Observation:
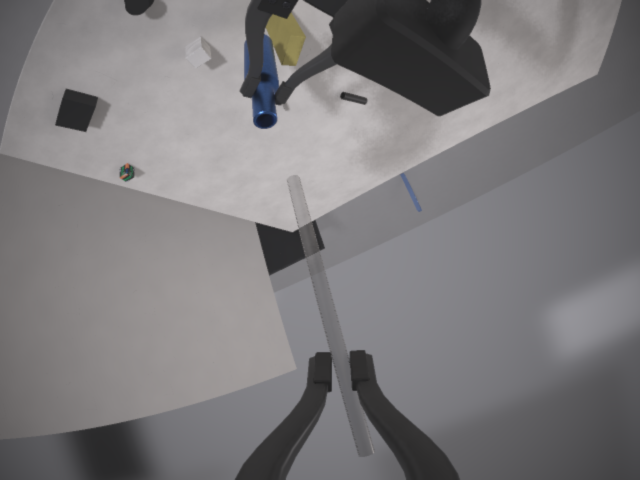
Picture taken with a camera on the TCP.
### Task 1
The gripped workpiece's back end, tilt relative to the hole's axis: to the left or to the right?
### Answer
Right
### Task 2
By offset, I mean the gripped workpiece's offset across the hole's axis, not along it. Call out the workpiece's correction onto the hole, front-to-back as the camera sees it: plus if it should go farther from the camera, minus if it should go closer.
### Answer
+3.4 mm
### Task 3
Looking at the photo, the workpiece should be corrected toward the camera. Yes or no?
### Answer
No
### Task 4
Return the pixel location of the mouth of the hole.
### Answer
[265, 120]
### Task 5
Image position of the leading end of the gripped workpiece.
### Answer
[293, 179]
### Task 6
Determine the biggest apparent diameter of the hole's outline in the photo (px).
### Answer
19 px
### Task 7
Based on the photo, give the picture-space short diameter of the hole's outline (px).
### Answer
14 px
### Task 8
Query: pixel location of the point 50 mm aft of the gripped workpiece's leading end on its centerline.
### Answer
[315, 266]
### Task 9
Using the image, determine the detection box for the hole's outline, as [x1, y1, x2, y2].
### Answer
[255, 113, 274, 127]
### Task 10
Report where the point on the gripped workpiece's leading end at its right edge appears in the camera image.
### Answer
[299, 177]
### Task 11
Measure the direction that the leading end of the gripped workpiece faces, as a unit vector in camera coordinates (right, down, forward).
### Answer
[-0.25, -0.89, 0.39]
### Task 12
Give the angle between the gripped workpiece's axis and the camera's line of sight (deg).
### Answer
54°
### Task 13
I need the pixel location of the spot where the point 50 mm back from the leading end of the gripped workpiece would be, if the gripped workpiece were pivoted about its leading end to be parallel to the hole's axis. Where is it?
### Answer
[309, 267]
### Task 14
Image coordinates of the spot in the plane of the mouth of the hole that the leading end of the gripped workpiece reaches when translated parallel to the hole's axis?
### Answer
[282, 114]
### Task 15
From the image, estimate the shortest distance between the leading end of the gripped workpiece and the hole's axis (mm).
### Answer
11.8 mm
